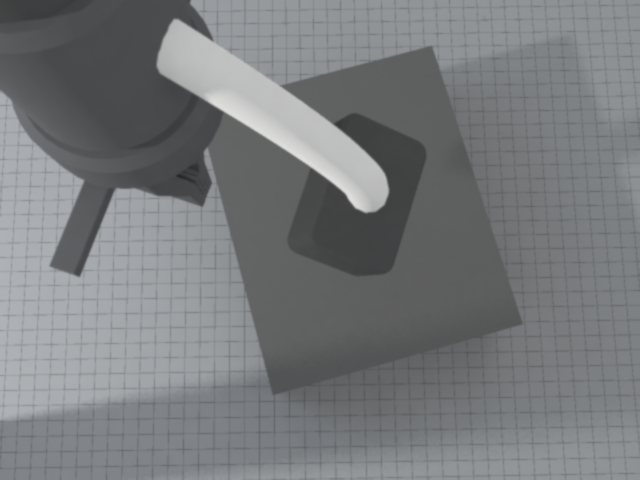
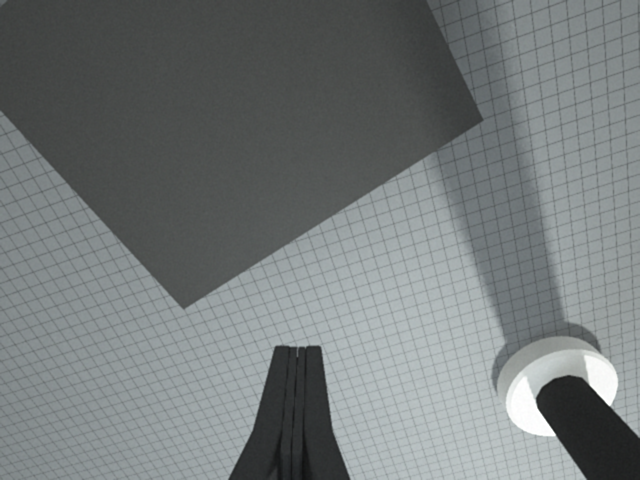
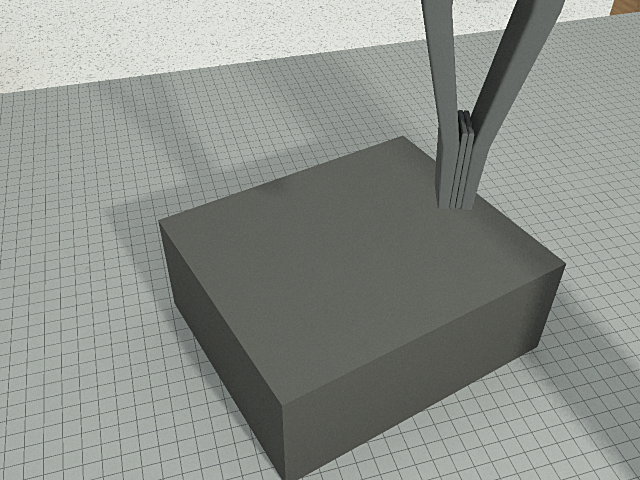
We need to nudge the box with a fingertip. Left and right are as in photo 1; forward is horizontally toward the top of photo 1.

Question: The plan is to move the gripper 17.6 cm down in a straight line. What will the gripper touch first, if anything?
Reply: The box
